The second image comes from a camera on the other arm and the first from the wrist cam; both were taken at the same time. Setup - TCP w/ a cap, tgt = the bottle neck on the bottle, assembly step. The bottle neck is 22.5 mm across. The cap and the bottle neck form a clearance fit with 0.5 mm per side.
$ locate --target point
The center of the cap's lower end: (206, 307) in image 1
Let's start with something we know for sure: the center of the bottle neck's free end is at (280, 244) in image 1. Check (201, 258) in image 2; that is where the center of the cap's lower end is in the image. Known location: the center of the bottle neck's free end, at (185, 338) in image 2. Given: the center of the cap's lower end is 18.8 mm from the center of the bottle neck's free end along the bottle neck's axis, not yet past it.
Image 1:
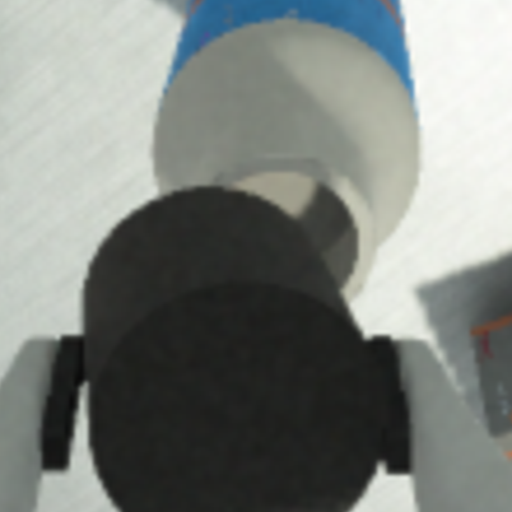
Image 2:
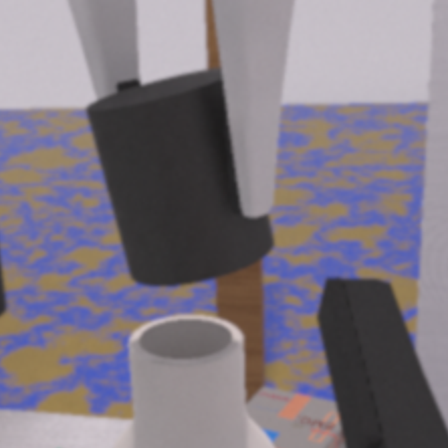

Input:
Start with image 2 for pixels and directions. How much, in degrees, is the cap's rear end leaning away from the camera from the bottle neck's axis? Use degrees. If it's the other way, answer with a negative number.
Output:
+4

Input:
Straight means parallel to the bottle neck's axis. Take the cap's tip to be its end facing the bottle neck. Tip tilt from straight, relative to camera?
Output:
4° toward the camera.

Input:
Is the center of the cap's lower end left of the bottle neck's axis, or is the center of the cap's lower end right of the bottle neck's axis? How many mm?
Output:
4 mm right

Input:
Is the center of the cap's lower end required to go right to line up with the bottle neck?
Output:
No

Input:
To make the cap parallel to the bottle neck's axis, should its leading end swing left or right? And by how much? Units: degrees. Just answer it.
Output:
10° left

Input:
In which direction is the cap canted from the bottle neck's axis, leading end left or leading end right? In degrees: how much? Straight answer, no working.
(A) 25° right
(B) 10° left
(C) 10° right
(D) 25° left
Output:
C

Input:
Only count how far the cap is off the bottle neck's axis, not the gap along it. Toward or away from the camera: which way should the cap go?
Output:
Away from the camera

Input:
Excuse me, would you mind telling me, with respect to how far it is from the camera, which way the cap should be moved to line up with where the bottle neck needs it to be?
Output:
Farther from the camera
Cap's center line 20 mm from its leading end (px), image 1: (226, 377)
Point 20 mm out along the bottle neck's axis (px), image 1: (275, 320)
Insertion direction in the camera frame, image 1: [0.07, -0.36, 0.93]
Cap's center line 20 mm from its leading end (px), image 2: (176, 152)
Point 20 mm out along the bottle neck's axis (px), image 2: (180, 241)
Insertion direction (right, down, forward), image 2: [0.08, 0.92, 0.39]
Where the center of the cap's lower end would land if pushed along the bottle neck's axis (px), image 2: (206, 351)
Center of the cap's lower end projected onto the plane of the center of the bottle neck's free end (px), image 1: (217, 237)
